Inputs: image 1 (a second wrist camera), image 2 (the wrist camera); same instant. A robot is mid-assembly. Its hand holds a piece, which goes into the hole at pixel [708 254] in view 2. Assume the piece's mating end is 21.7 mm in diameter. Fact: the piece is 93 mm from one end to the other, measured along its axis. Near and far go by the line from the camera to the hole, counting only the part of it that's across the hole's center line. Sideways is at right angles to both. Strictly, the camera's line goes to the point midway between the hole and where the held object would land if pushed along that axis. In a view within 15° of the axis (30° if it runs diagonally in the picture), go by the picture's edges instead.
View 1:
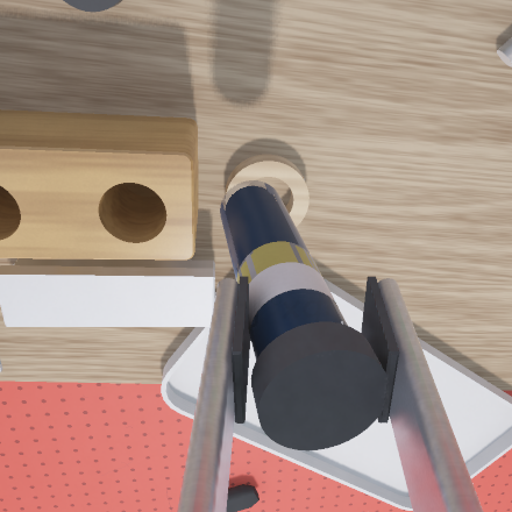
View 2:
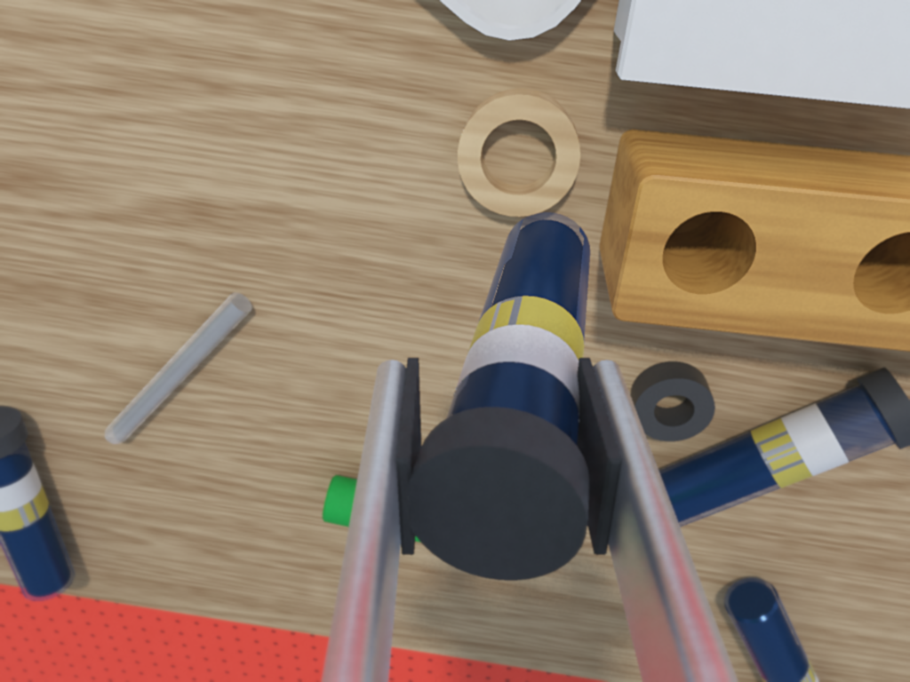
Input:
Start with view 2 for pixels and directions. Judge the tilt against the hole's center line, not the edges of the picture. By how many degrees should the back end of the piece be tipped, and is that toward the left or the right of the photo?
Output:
5°, toward the right.
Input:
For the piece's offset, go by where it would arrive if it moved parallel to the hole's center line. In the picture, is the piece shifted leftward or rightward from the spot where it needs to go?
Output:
It's shifted leftward.
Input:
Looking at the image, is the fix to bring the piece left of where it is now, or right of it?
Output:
The fix is to bring it right.
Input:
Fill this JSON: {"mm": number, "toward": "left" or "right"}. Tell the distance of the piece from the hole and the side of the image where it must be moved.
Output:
{"mm": 37.7, "toward": "right"}
